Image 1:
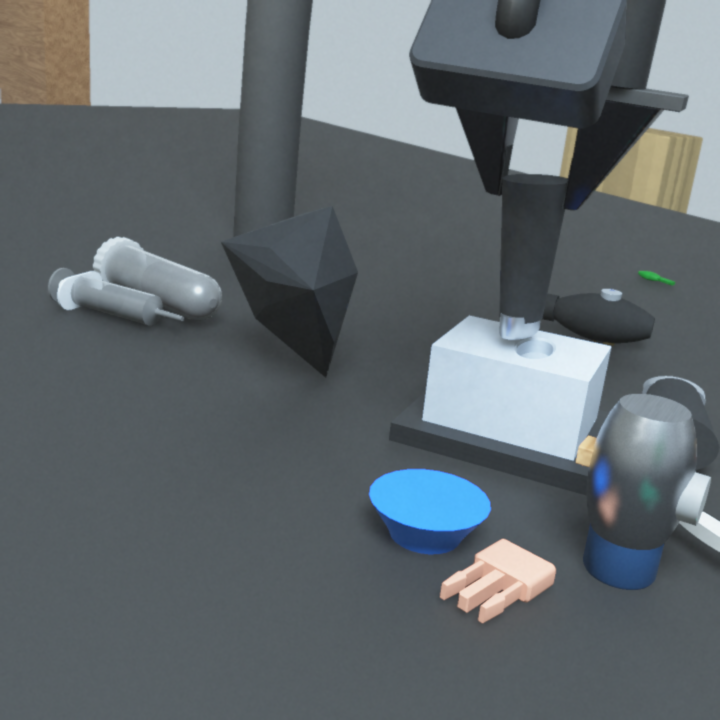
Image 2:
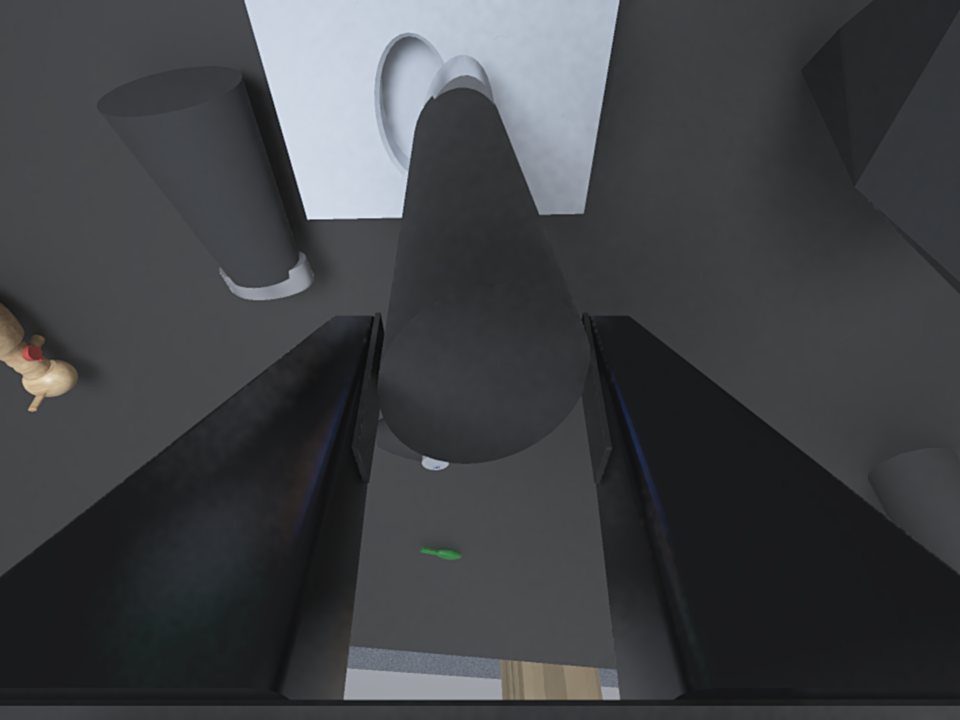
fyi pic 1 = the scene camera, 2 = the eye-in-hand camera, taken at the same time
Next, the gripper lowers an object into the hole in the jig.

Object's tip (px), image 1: [519, 331]
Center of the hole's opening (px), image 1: [535, 347]
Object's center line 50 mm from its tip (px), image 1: [531, 223]
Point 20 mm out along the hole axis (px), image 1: [542, 306]
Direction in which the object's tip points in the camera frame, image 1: [-0.05, 0.94, 0.33]
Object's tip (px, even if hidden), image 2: [456, 128]
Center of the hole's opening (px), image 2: [416, 115]
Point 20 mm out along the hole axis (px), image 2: [412, 164]
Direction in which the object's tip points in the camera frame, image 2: [-0.08, -0.77, 0.63]
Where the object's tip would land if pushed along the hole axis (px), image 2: [455, 115]
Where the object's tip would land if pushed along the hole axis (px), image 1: [517, 343]
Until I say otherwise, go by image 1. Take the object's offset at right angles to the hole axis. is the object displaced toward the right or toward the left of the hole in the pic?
toward the left
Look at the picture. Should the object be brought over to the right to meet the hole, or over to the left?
right
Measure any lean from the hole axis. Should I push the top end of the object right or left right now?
Right
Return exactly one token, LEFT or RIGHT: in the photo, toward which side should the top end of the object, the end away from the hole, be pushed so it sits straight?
RIGHT
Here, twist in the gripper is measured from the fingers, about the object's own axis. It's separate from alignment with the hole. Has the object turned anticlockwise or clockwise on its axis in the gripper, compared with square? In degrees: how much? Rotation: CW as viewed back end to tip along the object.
Clockwise, 8°
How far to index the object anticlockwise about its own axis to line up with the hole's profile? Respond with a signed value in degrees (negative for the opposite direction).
8
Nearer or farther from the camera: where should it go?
nearer
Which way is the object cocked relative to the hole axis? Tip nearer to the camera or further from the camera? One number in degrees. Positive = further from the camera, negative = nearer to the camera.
-1
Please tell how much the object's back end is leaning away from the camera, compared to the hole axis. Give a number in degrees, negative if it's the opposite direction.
1
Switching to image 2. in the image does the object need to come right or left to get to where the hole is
left
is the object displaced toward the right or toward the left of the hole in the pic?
toward the right
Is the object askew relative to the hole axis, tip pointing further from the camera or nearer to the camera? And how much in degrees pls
0°
